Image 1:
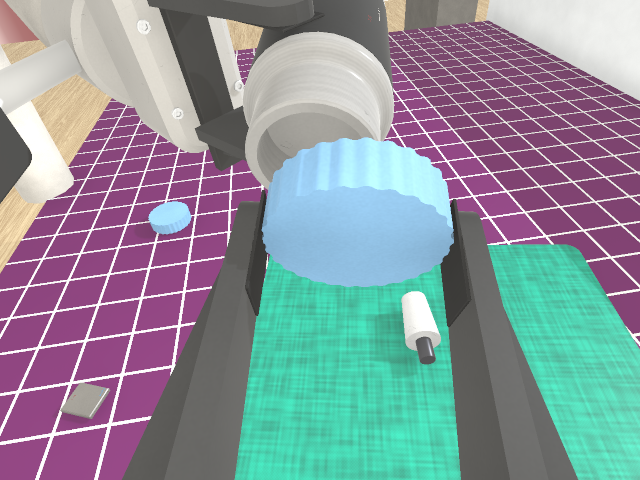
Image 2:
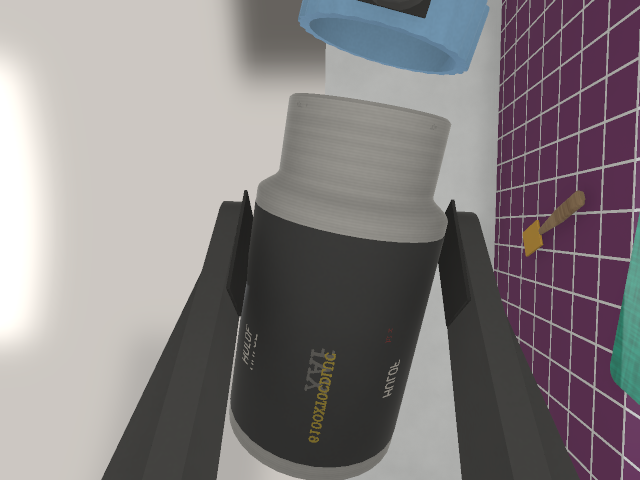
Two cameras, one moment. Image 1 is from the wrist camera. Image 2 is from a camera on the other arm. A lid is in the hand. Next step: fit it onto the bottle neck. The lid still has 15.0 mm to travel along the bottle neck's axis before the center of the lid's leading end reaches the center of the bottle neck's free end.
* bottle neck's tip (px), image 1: (312, 161)
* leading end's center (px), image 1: (356, 203)
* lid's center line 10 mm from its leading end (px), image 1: (355, 238)
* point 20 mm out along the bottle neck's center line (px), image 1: (306, 217)
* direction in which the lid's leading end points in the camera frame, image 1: [0.06, -0.85, 0.53]
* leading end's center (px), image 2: (381, 47)
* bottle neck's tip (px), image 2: (369, 108)
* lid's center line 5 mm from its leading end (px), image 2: (388, 25)
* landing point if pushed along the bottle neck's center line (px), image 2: (369, 111)
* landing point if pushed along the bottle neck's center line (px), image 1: (356, 161)

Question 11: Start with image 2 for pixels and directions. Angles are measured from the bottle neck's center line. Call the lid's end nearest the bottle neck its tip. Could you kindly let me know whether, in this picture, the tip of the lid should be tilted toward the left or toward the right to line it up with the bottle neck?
The tip should be tilted toward the right.

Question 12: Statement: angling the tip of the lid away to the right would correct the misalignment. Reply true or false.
true

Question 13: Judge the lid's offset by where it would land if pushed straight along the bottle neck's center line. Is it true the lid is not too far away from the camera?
No

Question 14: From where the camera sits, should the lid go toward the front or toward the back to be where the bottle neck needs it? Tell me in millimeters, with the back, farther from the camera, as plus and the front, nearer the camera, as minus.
-12 mm

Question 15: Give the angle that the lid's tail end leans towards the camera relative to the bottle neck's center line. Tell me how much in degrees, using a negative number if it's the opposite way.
0

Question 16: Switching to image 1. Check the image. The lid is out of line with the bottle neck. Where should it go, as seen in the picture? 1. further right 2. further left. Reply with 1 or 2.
2
